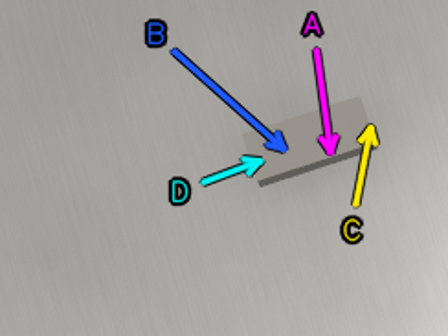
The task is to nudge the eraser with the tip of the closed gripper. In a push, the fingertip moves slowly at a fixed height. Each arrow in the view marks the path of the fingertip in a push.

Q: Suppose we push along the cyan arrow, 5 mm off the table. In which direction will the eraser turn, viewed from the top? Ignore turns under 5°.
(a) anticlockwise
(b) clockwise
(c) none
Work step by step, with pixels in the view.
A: The push goes from [203, 182] to [260, 161].
In the view, it goes mostly right.
The center of mass is at [310, 141].
The push's line passes through the center of mass.
Pushing right, through the center of mass, slides it with almost no turn.
Answer: c
